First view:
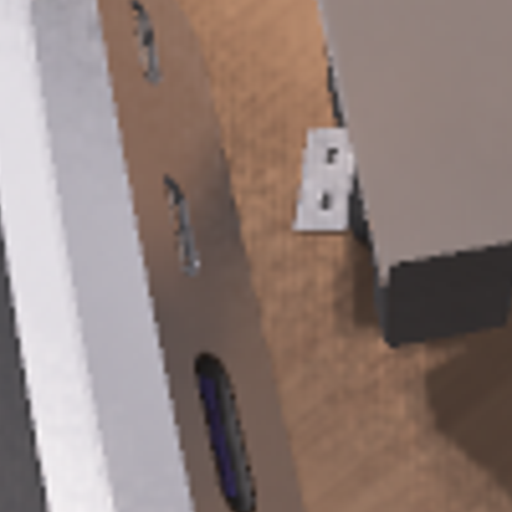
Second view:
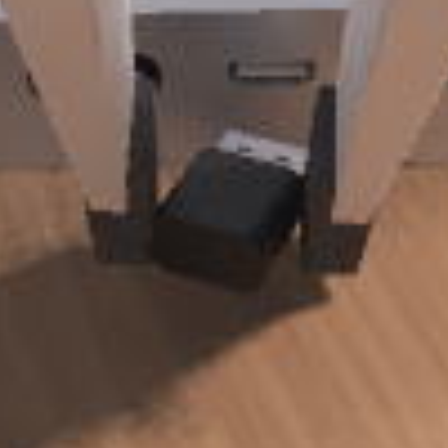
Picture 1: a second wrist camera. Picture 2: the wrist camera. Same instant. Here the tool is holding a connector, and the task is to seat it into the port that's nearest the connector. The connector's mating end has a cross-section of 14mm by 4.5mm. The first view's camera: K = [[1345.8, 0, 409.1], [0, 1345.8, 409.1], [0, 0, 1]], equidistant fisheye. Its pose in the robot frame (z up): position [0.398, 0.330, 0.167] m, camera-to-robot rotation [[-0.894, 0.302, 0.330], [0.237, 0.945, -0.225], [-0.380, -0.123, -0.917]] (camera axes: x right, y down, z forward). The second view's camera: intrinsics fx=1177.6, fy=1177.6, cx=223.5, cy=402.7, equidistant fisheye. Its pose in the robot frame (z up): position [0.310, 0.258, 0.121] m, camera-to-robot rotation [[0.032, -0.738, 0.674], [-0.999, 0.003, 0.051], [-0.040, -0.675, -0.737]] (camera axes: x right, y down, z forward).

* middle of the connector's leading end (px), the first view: (308, 185)
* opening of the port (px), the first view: (182, 226)
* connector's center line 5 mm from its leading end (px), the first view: (341, 183)
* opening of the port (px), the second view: (272, 74)
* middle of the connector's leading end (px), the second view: (271, 152)
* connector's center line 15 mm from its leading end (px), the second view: (236, 205)
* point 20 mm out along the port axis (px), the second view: (271, 143)
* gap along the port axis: 17.9 mm
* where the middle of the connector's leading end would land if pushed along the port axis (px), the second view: (271, 90)
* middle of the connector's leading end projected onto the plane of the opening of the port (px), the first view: (194, 232)
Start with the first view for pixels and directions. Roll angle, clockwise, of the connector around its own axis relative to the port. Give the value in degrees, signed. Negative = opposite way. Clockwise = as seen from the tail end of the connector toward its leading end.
+4
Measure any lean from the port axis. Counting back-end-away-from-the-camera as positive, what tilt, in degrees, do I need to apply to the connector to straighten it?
11 degrees
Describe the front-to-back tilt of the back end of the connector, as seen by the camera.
Leaning toward the camera
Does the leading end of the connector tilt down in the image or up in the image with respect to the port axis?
up
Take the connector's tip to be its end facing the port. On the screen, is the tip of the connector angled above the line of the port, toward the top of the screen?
Yes
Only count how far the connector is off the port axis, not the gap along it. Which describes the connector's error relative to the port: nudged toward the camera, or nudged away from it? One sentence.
It's nudged away from the camera.
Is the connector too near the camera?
No
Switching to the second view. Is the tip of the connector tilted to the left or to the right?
The tip is tilted to the right.
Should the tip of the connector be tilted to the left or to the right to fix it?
The tip should be tilted to the left.
